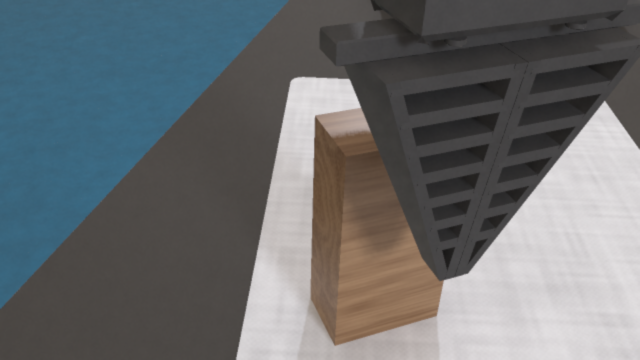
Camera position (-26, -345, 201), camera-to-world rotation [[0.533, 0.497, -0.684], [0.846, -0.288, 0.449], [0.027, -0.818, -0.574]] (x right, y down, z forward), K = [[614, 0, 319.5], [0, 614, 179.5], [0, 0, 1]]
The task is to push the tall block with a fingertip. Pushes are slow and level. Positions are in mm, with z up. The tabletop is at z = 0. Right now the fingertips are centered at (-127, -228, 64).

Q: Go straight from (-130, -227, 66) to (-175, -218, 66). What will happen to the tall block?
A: It starts to tip over.
